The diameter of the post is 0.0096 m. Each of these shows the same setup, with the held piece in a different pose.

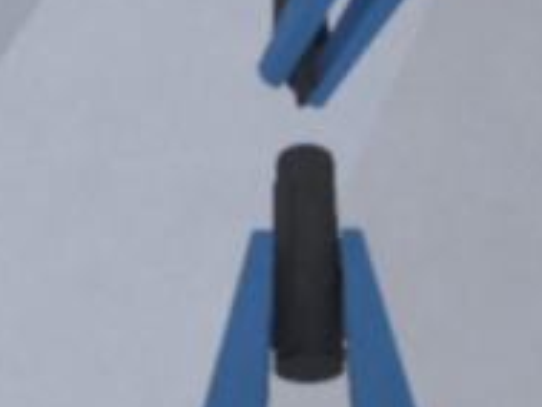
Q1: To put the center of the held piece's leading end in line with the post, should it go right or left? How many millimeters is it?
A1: 0.7 mm left
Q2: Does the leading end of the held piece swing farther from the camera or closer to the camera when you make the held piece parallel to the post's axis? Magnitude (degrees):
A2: 0 deg

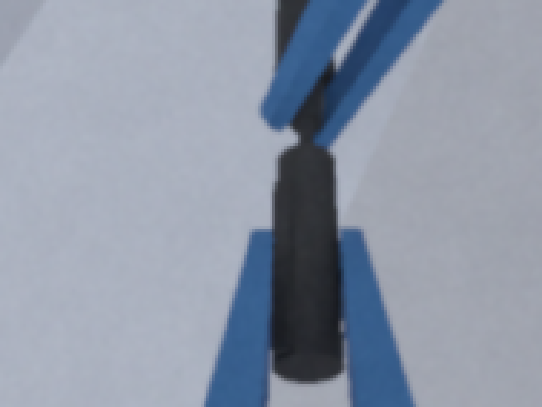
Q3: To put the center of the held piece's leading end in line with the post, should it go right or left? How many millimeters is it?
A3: 0.0 mm
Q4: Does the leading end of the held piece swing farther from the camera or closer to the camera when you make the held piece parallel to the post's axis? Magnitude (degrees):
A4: 0 deg

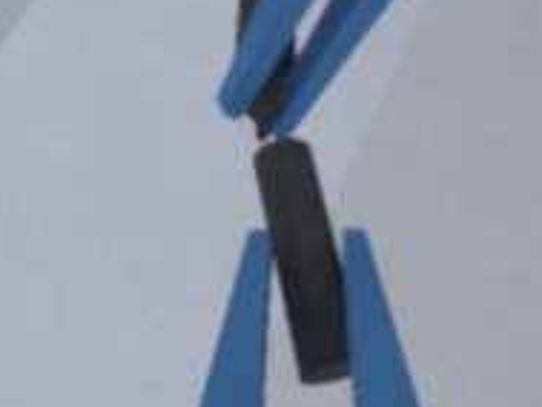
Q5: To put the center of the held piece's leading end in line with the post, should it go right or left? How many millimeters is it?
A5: 4.6 mm left
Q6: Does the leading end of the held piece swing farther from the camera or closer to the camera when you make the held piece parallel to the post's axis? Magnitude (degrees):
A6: 9 deg farther

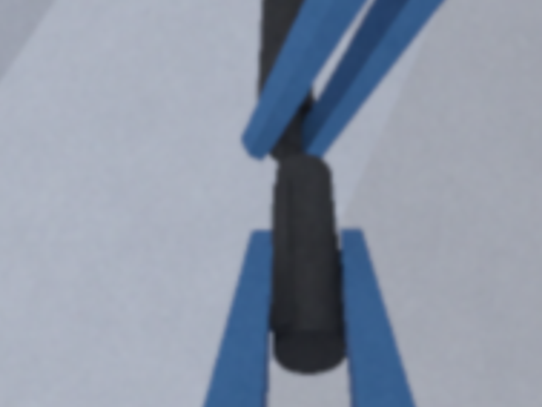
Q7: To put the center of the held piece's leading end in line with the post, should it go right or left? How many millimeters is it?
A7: 4.6 mm left
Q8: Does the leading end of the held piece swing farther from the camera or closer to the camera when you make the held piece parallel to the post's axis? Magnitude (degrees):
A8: 11 deg closer

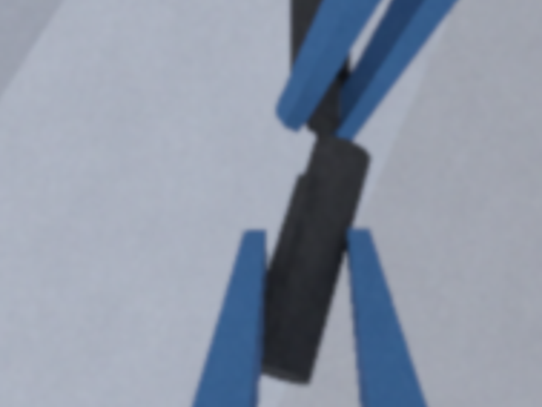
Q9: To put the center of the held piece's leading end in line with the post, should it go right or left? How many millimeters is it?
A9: 4.3 mm left
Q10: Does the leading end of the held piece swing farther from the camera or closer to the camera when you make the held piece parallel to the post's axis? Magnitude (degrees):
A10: 13 deg farther

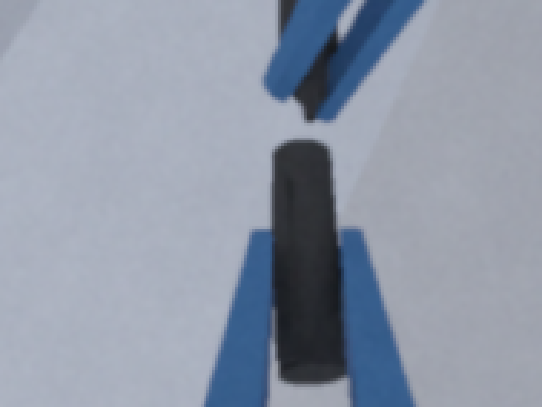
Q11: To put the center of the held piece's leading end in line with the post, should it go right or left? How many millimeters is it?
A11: 2.1 mm right
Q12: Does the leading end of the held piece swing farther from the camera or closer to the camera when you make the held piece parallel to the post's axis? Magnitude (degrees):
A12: 7 deg farther

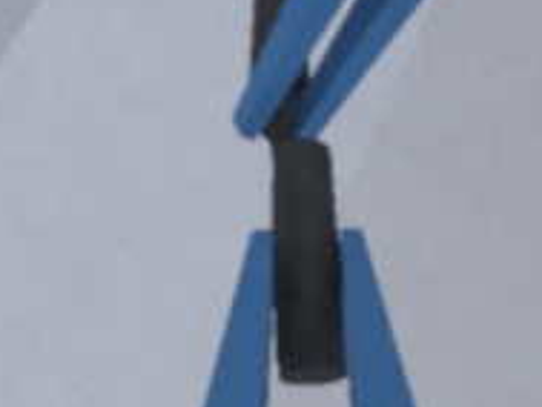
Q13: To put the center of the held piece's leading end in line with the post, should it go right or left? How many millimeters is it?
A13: 5.6 mm left
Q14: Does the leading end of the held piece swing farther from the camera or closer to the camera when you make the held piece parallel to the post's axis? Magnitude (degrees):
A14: 8 deg farther

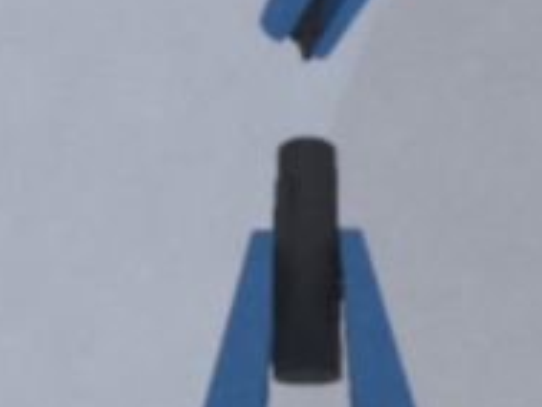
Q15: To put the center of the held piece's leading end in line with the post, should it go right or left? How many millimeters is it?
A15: 1.9 mm right
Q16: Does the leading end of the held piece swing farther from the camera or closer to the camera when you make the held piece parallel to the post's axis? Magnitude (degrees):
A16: 4 deg farther
